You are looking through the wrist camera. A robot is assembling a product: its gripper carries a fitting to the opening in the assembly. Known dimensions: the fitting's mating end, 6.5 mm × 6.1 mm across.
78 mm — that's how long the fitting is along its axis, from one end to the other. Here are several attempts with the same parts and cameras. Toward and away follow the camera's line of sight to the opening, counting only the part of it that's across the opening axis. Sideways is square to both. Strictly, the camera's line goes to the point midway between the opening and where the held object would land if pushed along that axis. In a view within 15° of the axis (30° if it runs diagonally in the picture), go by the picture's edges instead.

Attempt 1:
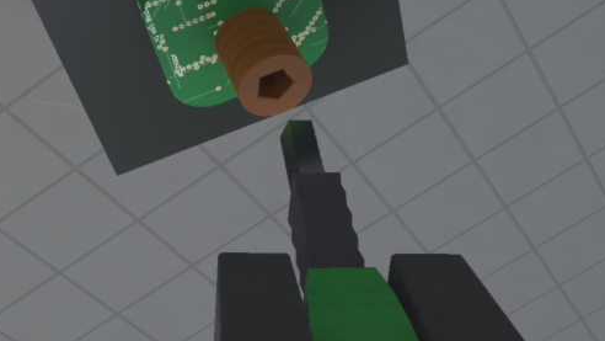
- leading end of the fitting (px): (298, 131)
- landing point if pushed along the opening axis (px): (274, 87)

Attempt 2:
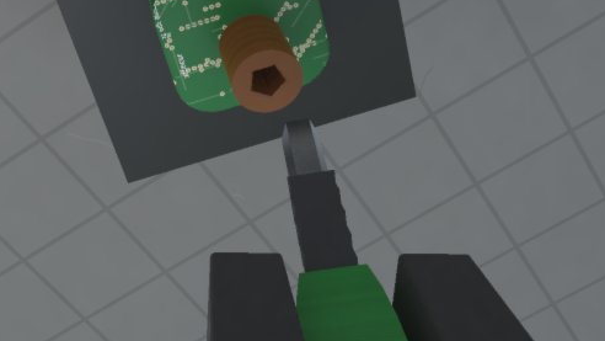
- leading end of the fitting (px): (298, 131)
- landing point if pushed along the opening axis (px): (270, 69)
